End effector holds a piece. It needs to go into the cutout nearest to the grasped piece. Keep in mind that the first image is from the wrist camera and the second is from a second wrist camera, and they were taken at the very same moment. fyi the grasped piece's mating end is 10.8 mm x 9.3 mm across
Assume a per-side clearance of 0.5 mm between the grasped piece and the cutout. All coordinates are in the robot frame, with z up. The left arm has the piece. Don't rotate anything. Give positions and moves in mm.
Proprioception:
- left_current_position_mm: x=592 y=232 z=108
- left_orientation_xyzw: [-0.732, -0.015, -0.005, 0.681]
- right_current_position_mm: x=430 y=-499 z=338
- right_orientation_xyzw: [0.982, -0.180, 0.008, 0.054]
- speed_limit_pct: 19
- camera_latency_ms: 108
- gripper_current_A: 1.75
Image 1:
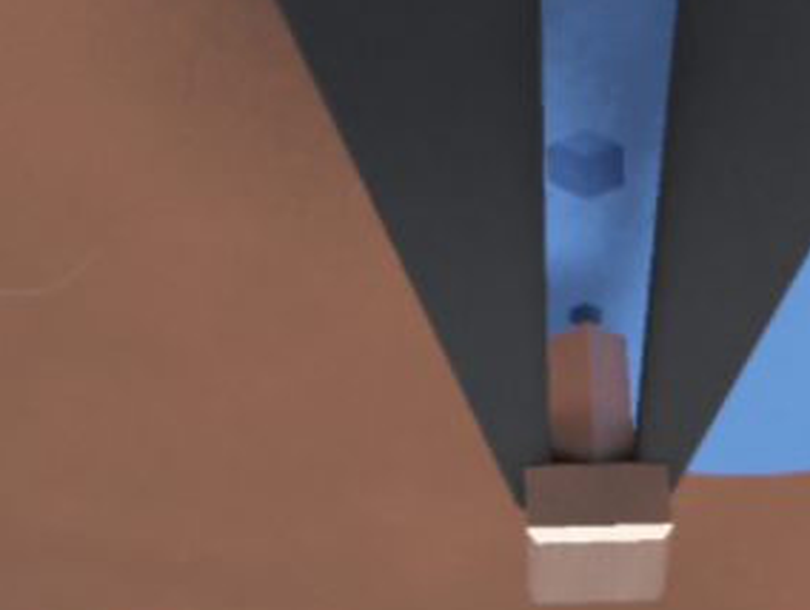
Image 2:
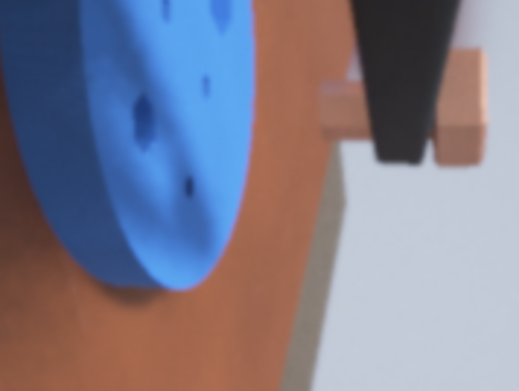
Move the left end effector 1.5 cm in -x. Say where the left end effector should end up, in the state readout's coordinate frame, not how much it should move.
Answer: x=577 y=232 z=108
